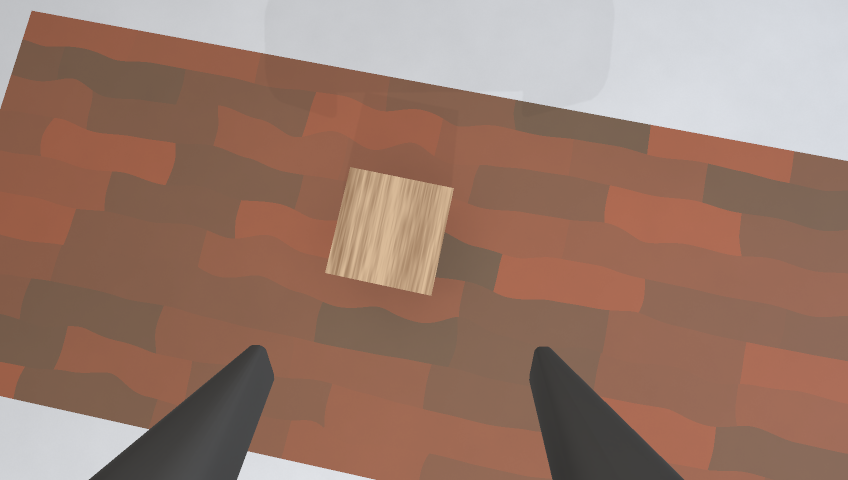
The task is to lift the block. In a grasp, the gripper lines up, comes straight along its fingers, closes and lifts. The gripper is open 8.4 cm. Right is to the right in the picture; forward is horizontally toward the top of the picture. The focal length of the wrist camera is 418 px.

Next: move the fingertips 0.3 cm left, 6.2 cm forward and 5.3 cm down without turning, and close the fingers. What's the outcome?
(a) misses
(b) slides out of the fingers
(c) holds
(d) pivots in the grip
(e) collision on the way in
a
